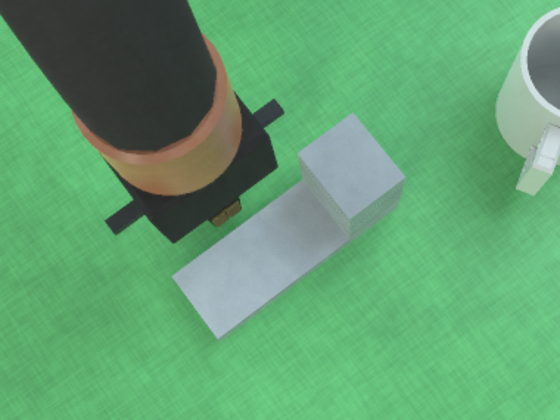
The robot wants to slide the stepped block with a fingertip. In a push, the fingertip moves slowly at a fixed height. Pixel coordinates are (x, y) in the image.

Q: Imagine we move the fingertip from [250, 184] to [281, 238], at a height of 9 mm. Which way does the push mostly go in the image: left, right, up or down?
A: down

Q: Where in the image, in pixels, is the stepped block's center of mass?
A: [319, 209]

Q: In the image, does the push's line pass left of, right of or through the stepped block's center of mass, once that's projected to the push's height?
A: Left of it

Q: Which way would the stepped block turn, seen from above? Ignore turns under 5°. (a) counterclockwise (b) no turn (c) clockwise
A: a
